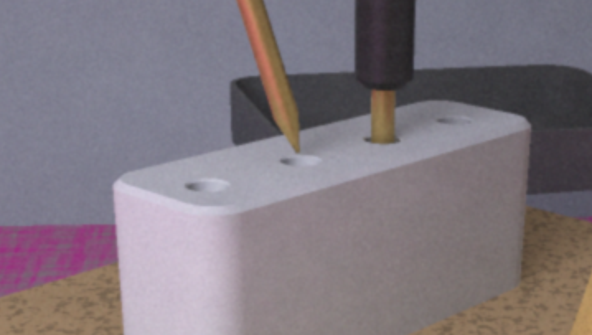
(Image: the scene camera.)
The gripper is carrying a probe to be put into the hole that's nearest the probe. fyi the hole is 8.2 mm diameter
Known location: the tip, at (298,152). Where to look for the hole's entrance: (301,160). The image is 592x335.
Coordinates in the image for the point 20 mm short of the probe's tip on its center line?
(268,59)
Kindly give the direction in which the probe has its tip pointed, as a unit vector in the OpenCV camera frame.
[0.28, 0.92, 0.28]
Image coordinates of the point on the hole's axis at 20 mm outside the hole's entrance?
(300,64)
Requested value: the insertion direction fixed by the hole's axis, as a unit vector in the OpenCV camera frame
[-0.02, 0.91, 0.42]
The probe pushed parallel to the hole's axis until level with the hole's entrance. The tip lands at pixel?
(298,158)
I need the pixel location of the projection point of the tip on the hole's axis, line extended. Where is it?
(301,154)
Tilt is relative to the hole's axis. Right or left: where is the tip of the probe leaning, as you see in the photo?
right
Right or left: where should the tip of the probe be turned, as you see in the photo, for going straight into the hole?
left
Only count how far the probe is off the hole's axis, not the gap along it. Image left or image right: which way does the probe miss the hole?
Image left
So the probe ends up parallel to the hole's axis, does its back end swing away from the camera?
no
